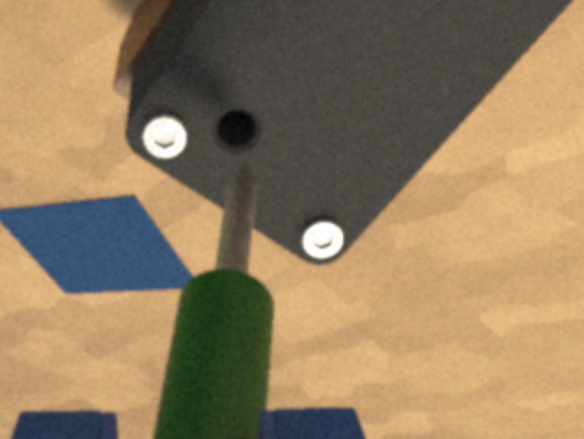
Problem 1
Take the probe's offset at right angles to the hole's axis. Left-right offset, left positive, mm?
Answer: -0.6 mm
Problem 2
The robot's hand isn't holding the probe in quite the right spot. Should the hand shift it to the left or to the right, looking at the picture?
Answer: It should shift it to the left.
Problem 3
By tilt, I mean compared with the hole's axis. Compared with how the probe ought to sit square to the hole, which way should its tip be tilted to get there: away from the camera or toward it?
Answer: Away from the camera
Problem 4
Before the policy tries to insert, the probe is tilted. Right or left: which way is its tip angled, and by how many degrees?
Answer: Right, 8 degrees
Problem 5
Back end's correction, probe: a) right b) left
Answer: a
